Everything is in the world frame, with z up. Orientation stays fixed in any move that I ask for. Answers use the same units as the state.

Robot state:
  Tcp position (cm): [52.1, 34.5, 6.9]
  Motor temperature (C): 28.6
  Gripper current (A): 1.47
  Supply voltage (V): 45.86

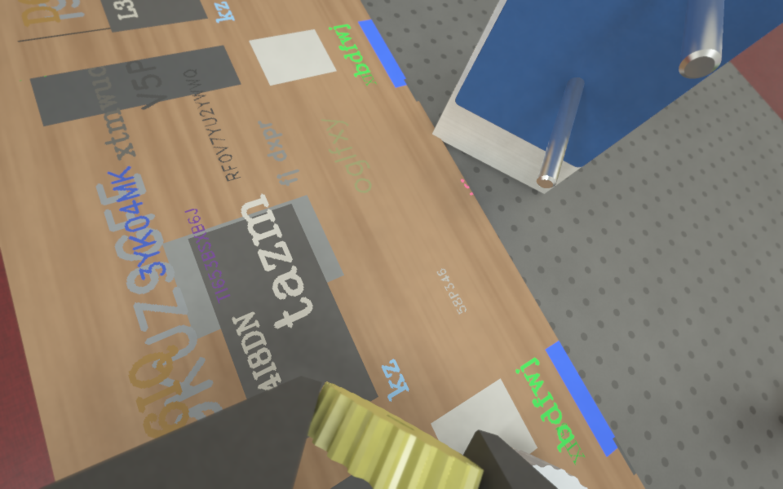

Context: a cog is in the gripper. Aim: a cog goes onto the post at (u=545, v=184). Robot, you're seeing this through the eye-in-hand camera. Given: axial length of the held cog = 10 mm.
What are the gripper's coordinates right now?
[52.1, 34.5, 6.9]
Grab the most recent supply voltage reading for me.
45.86 V
